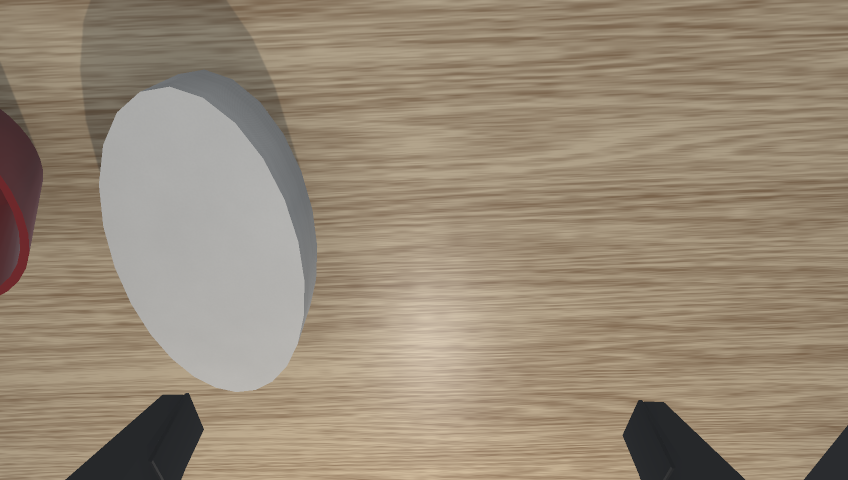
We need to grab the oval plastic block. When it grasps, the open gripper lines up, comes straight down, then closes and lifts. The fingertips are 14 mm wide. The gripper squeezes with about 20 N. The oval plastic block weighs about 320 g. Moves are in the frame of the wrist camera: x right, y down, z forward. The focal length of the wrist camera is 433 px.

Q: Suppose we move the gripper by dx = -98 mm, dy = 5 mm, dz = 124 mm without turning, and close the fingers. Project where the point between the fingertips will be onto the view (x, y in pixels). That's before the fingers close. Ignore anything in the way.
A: (235, 330)

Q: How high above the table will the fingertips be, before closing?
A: 26 mm

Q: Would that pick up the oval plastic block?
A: Yes.
